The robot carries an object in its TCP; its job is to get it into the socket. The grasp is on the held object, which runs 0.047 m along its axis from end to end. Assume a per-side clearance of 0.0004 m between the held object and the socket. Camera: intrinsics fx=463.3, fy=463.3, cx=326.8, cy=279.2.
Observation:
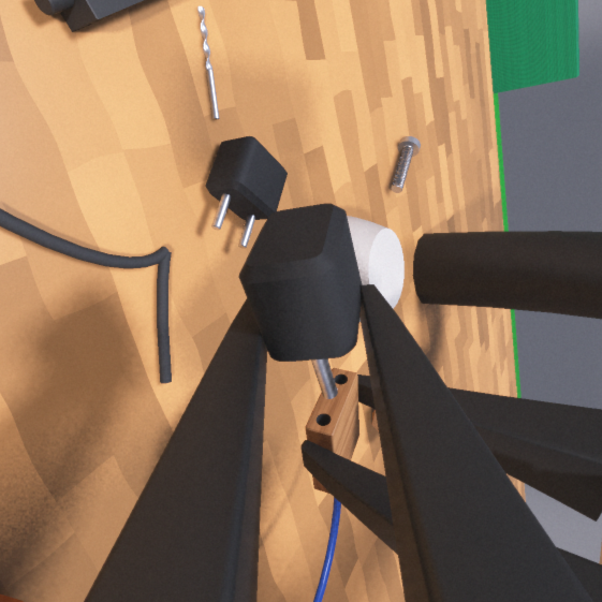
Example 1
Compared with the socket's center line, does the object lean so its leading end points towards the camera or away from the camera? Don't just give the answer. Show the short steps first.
Leading end at (334, 369)
30 mm back along its center line: (310, 288)
If it were straight, that would be at (327, 290)
The difference has a component of 4.2 px away from the camera
At about 2.31 px/mm, that's 4.2 / 2.31 = 1.8 mm
Its back end leans asin(1.8 / 30) = 3° that way, so its leading end points towards the camera
=> Towards

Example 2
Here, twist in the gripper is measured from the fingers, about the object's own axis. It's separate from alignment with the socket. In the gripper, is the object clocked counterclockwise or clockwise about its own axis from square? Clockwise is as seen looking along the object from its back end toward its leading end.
Clockwise

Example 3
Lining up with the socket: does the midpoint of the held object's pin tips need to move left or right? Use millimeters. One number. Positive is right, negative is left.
-1.3

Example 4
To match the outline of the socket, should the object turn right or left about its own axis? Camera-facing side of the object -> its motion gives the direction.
Left

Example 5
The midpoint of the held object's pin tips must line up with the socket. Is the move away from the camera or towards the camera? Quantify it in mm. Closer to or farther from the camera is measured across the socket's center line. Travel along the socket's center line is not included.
Away, 14.1 mm

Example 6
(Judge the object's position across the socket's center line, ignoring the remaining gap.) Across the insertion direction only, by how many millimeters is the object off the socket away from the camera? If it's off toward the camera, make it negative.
-14.1 mm

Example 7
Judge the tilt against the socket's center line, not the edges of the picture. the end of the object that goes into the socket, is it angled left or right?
right

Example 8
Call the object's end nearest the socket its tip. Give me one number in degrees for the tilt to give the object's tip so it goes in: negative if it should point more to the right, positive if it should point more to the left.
+9°
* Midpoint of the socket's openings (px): (332, 398)
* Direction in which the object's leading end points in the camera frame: [0.22, 0.82, 0.53]
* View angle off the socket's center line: 40°
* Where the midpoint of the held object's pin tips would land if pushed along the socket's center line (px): (339, 431)
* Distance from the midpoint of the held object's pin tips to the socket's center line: 14.1 mm
